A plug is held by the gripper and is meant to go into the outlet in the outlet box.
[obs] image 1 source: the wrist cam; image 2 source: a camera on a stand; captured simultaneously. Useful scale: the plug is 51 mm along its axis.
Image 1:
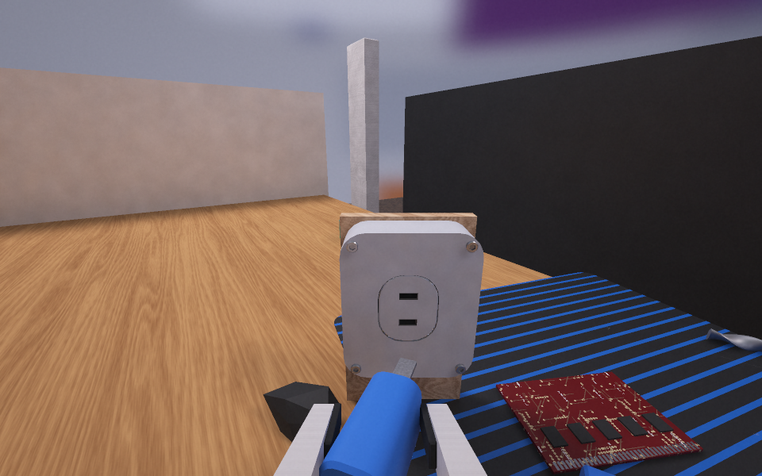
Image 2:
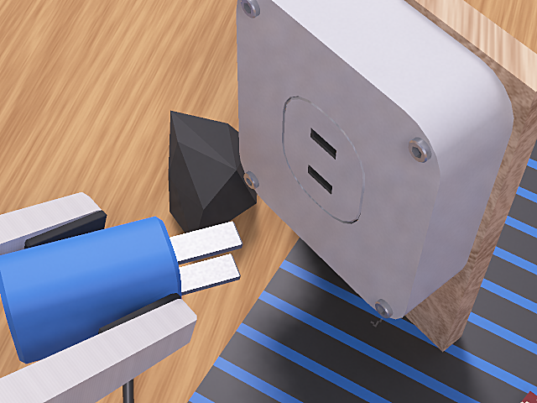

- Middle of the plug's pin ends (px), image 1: (408, 375)
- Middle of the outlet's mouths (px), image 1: (408, 309)
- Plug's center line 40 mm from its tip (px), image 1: (367, 470)
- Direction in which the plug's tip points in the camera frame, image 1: [0.35, -0.23, 0.91]
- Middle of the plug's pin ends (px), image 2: (237, 250)
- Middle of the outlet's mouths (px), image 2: (321, 162)
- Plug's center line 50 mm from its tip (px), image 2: (9, 311)
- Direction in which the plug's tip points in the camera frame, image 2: [0.94, -0.24, 0.25]
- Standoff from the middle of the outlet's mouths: 22 mm
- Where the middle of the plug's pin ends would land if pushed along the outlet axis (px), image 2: (313, 197)
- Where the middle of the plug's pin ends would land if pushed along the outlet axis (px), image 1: (403, 339)

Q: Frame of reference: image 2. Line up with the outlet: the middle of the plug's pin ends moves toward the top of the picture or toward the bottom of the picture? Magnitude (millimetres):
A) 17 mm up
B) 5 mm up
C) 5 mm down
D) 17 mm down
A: B

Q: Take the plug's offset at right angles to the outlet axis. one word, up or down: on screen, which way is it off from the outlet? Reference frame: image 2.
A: down

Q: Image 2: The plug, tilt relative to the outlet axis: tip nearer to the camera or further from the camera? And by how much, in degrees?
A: Nearer, 6.6°

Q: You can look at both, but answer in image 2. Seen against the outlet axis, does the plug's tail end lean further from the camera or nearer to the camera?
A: Further

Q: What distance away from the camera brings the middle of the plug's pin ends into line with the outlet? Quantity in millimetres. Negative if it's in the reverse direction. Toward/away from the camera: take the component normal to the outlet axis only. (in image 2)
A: -14

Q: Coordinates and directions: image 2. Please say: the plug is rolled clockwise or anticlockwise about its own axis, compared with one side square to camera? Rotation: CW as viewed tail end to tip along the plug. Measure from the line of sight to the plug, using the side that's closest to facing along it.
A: Anticlockwise
